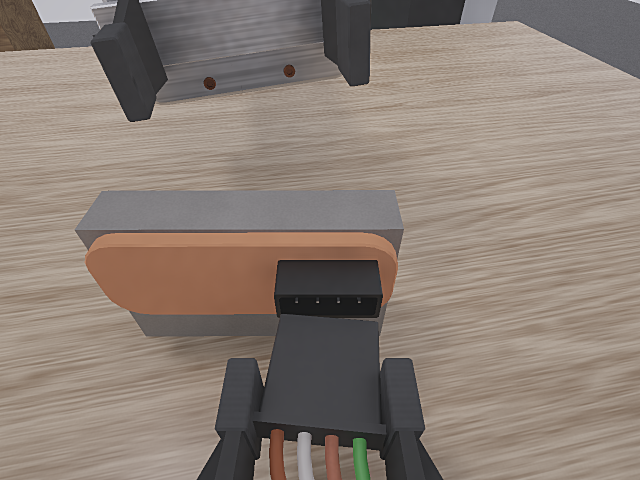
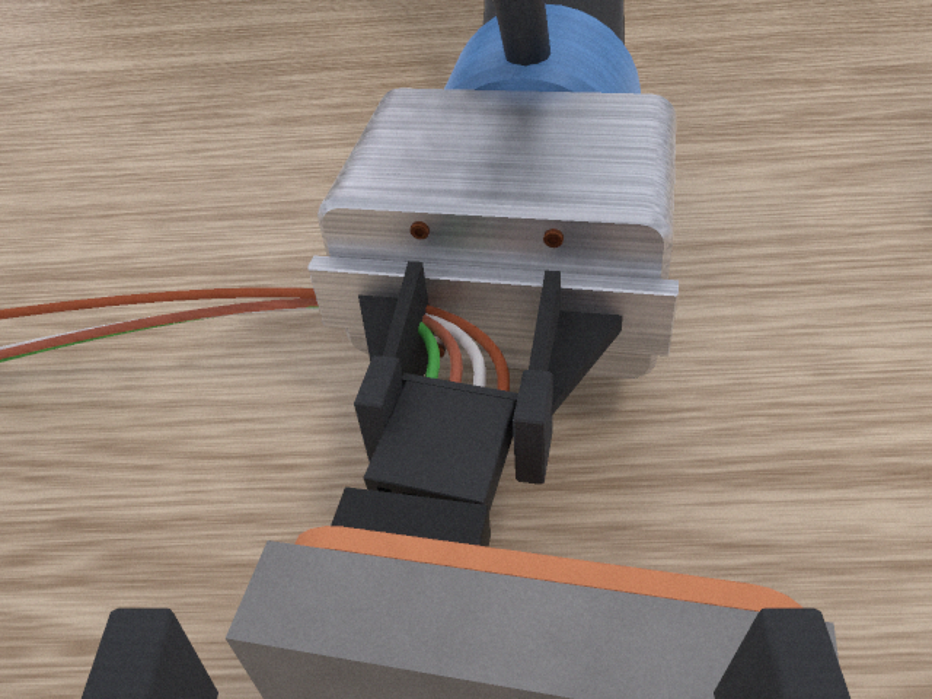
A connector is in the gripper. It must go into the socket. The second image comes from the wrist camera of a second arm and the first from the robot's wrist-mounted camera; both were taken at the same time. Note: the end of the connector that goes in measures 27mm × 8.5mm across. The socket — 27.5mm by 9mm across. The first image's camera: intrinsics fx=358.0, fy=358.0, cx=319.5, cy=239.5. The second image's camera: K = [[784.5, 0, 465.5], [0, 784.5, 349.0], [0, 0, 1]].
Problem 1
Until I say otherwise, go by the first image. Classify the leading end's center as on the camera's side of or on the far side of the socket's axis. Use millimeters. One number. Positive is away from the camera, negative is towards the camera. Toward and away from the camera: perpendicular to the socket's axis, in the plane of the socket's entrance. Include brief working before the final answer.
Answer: The first image: leading end at (328, 326), socket at (328, 306)
The second image: leading end at (424, 500), socket at (418, 512)
Let g be the gap along the axis, d the offset away from the first image's camera, and s the offset to the right in the first image
s ≈ 0.0 mm
In the first image it looks 5.4 mm out along the axis: 0.83 g + 0.56 d = 5.4
In the second image it looks 2.7 mm out along the axis: 0.85 g - 0.51 d - 0.13 s = 2.7
Solving: g = 4.7 mm, d = 2.6 mm
So: 2.6
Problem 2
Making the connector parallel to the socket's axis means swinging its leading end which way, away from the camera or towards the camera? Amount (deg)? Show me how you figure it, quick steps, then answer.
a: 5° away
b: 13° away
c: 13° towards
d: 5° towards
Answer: If it were straight, the connector would be seen about 59° from end-on
It's seen about 54° from end-on
Its back end leans 59 - 54 = 5° towards the camera, so its leading end points away from the camera
So: d
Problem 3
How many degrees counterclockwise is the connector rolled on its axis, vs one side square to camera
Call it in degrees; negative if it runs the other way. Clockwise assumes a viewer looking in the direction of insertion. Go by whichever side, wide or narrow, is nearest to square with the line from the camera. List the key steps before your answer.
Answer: Across its leading end, its midline runs from (281, 322) to (377, 330)
Square to the camera, that would run from (281, 321) to (376, 331)
So it's rolled about 2° counterclockwise
So: 2
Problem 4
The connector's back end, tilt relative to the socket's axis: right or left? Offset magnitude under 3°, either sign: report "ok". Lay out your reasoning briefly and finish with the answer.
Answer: Leading end at (328, 326)
20 mm back along its center line: (322, 395)
If it were straight, that would be at (330, 398)
The difference has a component of 7.9 px left
At about 4.17 px/mm, that's 7.9 / 4.17 = 1.9 mm
Its back end leans asin(1.9 / 20) = 5° that way, so its leading end points right
So: left
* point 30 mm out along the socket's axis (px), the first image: (330, 418)
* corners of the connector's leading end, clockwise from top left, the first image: (280, 312), (378, 320), (375, 339), (282, 331)
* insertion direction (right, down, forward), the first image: [0.00, -0.71, 0.71]
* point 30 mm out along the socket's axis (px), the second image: (449, 403)
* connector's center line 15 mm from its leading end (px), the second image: (445, 443)
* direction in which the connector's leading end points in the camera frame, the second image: [-0.29, 0.74, -0.61]
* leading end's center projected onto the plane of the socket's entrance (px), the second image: (418, 519)
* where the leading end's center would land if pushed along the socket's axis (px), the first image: (328, 311)
